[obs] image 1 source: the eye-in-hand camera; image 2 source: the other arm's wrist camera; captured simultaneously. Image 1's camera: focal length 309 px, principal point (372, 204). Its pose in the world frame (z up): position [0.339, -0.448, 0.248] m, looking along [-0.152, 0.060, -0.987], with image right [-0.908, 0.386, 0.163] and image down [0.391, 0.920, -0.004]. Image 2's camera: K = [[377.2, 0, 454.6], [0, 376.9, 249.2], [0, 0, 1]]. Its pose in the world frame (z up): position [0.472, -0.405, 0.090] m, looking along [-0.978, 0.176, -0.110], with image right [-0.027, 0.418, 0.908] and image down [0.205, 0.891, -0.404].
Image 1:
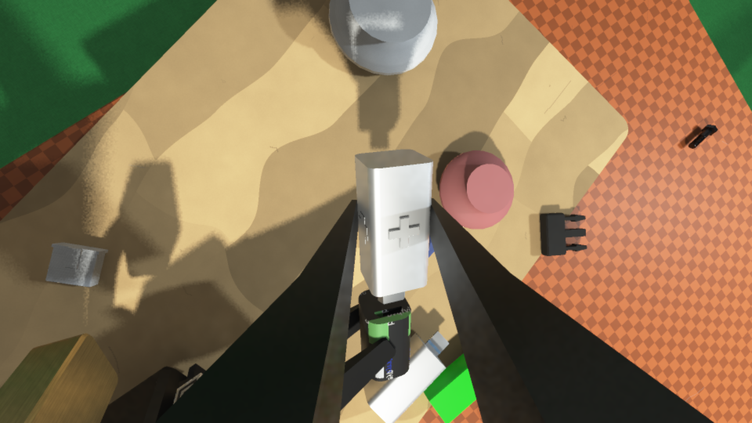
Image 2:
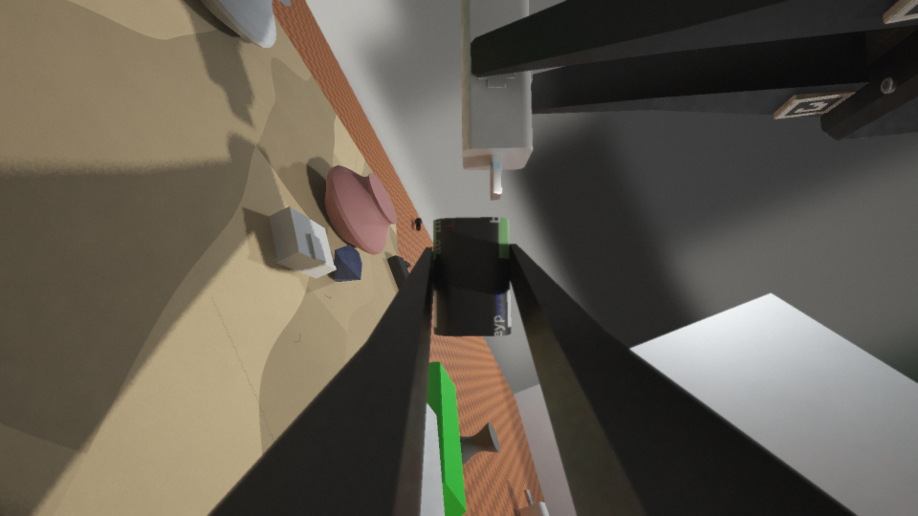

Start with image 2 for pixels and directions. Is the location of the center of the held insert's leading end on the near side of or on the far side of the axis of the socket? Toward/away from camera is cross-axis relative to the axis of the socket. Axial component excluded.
Far side

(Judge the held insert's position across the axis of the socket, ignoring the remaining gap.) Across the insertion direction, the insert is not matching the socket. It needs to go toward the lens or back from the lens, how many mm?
Toward the lens, 1.0 mm.

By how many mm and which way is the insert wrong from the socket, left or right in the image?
2.7 mm right

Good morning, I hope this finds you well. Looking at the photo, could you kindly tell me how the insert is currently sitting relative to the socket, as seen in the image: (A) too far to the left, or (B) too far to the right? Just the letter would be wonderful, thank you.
B
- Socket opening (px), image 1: (389, 311)
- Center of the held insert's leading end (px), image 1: (392, 299)
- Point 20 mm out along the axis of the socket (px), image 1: (388, 280)
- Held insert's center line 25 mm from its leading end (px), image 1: (392, 257)
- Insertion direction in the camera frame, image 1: [0.03, 0.92, 0.39]
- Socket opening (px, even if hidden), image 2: (489, 222)
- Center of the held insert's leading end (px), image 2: (496, 196)
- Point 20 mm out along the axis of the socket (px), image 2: (488, 170)
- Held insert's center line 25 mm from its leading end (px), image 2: (494, 133)
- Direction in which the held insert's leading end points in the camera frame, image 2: [0.01, 1.00, -0.07]
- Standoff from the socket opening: 10.0 mm
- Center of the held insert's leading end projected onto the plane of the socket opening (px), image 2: (496, 222)
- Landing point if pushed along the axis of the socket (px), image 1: (392, 315)

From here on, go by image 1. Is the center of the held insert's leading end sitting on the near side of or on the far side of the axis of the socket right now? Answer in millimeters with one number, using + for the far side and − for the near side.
-2.3

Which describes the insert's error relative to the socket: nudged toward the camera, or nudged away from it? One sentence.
It's nudged toward the camera.

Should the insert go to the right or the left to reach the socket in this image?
The left

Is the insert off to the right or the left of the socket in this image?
The right
